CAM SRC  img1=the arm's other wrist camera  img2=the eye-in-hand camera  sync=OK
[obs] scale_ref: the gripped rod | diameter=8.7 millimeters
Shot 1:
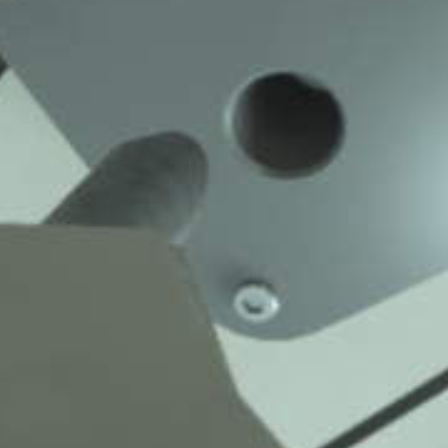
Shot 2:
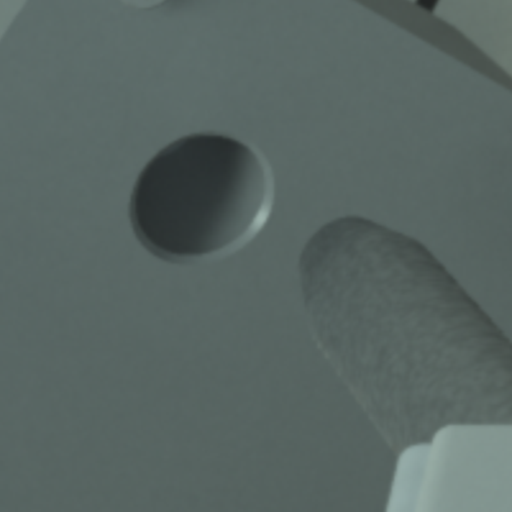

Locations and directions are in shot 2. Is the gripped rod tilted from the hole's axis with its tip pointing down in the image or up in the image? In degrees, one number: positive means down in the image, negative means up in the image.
-3
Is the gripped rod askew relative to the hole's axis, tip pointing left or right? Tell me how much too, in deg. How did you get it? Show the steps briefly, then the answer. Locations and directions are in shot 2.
Tip at [341, 257]
10 mm back along its center line: [406, 338]
If it were straight, that would be at [396, 334]
The difference has a component of 10.5 px right
At about 16.5 px/mm, that's 10.5 / 16.5 = 0.6 mm
Its tail end leans asin(0.6 / 10) = 3° that way, so its tip points left
So: Left, 3°
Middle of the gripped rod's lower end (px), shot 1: [172, 166]
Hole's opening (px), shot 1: [283, 125]
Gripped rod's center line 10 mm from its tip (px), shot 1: [126, 217]
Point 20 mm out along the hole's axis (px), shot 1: [215, 240]
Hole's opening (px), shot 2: [203, 198]
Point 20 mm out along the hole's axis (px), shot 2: [288, 342]
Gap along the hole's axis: 11.9 mm
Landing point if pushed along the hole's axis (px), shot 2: [287, 181]
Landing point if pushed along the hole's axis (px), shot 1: [215, 103]
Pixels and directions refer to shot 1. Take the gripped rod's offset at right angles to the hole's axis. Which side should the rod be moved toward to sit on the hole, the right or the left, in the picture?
right
